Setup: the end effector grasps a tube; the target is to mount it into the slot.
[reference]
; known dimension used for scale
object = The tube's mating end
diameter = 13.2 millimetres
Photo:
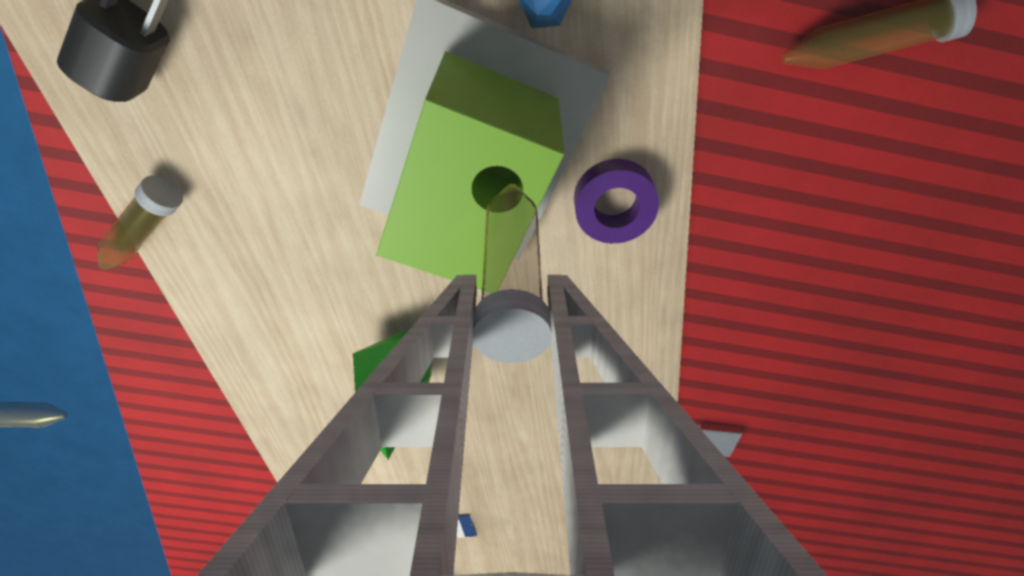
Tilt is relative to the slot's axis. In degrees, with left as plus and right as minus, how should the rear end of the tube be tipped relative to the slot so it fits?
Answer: +1.8°

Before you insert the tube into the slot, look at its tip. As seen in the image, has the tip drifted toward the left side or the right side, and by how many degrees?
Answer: The left side, 1.8 degrees

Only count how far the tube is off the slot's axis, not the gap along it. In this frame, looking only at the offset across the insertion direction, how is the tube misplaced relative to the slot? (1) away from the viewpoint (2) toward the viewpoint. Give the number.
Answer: 2

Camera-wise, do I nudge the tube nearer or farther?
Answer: farther

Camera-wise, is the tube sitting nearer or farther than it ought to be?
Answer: nearer

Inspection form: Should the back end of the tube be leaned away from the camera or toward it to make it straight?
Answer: The back end should be leaned 5.0° toward the camera.

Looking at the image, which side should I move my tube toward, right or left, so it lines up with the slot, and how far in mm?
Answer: Left, 4.1 mm

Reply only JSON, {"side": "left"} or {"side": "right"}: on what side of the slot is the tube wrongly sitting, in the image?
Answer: {"side": "right"}
